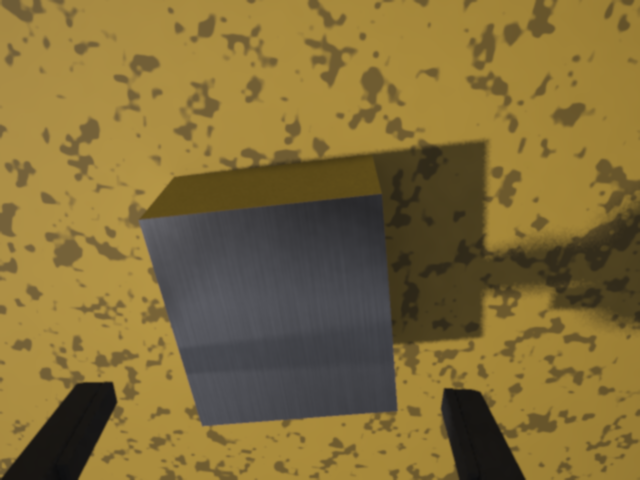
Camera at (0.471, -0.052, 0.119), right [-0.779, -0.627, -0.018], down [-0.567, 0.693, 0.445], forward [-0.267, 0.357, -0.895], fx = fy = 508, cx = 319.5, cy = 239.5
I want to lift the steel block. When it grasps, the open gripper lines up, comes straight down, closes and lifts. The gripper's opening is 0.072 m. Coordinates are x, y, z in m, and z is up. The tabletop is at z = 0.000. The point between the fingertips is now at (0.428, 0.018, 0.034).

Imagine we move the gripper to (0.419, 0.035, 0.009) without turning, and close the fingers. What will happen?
It slips out as the fingers close.

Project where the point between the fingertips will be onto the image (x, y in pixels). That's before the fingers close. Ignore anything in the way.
(274, 383)

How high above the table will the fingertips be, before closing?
0.009 m

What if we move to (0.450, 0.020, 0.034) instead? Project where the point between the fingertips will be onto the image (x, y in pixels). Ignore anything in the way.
(192, 351)

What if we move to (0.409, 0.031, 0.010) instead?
(313, 395)
